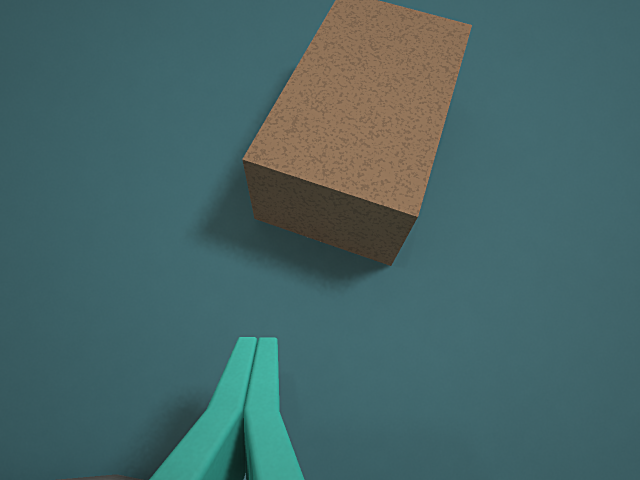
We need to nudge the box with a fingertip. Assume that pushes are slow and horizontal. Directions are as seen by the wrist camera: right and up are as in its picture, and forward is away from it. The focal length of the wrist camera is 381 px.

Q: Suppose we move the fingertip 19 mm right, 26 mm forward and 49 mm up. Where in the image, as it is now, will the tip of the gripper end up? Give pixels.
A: (335, 180)

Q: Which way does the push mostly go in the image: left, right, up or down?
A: up

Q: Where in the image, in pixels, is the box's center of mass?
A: (364, 120)

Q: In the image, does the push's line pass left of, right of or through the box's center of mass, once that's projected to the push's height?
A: Through it

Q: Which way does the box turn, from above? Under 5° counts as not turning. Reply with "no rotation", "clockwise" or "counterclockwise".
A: no rotation
